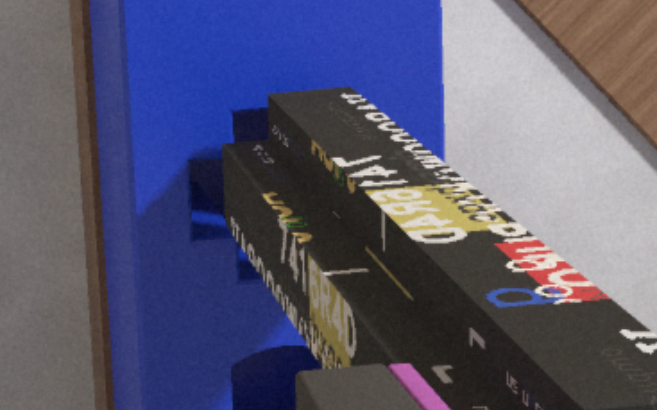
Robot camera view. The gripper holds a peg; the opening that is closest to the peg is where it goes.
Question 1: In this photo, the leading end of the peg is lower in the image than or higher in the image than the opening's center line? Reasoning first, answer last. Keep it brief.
Leading end at (310, 175), opening at (277, 194)
Gap along the axis ≈ 7.4 mm
Pushed straight in, it lands at (297, 162)
Its miss has a component of 32.2 px toward the top of the picture
Scale that way ≈ 6.45 px/mm
Offset = 32.2 / 6.45 = 5.0 mm
So: higher

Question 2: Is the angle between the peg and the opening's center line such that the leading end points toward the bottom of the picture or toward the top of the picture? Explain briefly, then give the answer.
Leading end at (310, 175)
50 mm back along its center line: (422, 297)
If it were straight, that would be at (421, 285)
The difference has a component of 11.7 px toward the bottom of the picture
At about 8.26 px/mm, that's 11.7 / 8.26 = 1.4 mm
Its rear end leans asin(1.4 / 50) = 2° that way, so its leading end points toward the top of the picture
So: up

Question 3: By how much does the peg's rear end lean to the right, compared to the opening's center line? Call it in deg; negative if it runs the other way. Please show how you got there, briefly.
Leading end at (310, 175)
50 mm back along its center line: (422, 297)
If it were straight, that would be at (421, 285)
The difference has a component of 1.9 px to the right
At about 8.47 px/mm, that's 1.9 / 8.47 = 0.2 mm
Its rear end leans asin(0.2 / 50) = 0° that way
So: 0
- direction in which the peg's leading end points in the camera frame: [-0.07, -0.20, 0.98]
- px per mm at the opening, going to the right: 6.6
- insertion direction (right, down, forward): [-0.06, -0.18, 0.98]
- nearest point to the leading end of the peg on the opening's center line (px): (289, 208)
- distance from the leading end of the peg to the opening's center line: 5.7 mm
